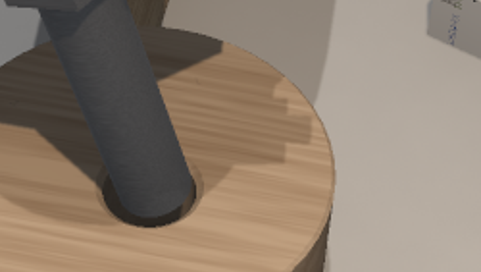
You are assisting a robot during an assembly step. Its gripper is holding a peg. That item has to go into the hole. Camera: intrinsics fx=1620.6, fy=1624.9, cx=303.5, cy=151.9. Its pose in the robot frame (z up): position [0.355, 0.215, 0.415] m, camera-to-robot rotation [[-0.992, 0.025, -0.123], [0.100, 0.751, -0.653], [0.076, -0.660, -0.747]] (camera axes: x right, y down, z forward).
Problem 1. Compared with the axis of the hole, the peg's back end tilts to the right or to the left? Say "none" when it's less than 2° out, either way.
left
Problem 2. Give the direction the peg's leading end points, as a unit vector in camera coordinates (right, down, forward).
[0.17, 0.62, 0.77]
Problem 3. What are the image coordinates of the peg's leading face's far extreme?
(155, 157)
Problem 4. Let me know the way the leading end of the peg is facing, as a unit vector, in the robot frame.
[-0.25, -0.02, -0.97]
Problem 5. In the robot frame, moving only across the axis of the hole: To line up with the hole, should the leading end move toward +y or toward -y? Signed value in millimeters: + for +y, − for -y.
-3
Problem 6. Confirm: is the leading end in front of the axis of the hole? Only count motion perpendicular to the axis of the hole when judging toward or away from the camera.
yes
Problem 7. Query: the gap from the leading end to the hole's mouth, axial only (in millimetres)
4
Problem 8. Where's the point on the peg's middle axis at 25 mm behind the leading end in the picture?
(133, 131)
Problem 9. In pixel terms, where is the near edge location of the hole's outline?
(149, 222)
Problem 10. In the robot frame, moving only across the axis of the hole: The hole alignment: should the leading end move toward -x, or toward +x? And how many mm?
1 mm +x
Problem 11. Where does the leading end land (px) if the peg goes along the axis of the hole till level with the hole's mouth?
(155, 195)
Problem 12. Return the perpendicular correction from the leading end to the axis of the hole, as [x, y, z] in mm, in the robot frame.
[1.5, -3.4, 0.0]
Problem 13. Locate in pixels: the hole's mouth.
(149, 186)
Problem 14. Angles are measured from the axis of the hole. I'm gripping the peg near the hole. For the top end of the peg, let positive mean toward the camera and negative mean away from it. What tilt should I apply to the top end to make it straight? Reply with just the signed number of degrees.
-2
